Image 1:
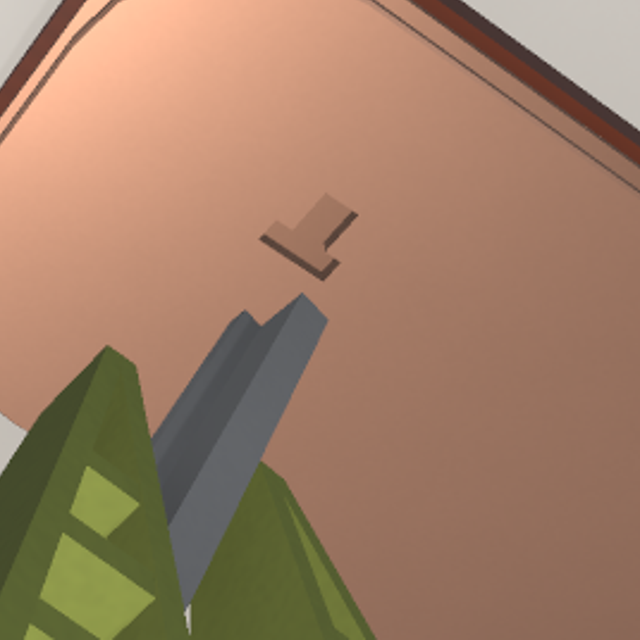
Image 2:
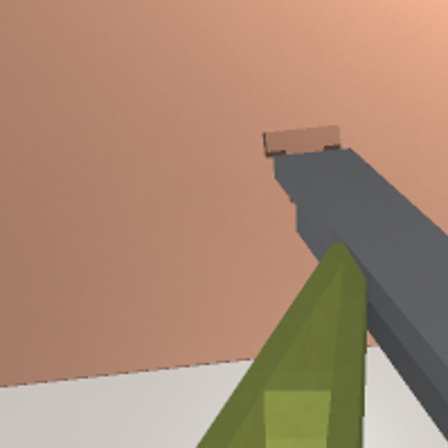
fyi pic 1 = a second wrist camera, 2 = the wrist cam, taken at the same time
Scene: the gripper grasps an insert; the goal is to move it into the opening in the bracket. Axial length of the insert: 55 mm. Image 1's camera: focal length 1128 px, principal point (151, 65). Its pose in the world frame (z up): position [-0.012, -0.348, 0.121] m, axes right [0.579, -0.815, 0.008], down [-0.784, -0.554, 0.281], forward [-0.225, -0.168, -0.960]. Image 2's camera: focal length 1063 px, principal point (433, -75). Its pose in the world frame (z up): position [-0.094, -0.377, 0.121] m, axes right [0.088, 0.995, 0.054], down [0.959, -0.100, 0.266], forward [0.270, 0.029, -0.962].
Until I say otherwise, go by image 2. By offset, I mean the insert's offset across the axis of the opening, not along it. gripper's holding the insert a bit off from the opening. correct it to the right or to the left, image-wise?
to the left
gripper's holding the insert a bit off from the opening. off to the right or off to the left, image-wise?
to the right
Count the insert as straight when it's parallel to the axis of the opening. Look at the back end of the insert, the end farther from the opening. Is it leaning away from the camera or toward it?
Toward it
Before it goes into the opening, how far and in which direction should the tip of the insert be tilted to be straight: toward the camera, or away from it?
9° toward the camera
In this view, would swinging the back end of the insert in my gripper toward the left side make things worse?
No
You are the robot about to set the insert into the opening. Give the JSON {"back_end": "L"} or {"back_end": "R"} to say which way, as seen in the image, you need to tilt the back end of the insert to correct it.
{"back_end": "L"}
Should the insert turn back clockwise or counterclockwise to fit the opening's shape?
counterclockwise
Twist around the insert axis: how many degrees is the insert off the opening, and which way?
6°, clockwise
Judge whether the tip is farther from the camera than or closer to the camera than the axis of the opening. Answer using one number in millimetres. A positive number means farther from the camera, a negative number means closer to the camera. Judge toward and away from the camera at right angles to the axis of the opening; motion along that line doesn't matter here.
-4
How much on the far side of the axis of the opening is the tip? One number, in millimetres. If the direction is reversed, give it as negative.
-4
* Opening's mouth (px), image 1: (316, 232)
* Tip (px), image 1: (286, 329)
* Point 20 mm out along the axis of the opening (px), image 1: (334, 355)
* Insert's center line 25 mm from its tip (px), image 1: (196, 489)
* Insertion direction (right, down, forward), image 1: [0.06, -0.37, 0.93]
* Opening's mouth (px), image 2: (304, 165)
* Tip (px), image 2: (313, 190)
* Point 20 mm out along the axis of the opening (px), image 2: (287, 250)
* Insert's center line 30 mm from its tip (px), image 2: (426, 322)
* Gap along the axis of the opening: 15 mm
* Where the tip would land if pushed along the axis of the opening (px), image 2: (322, 135)
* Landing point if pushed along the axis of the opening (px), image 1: (279, 242)
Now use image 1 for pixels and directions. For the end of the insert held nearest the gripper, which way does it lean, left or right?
left
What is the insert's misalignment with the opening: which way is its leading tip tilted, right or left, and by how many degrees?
Right, 16 degrees
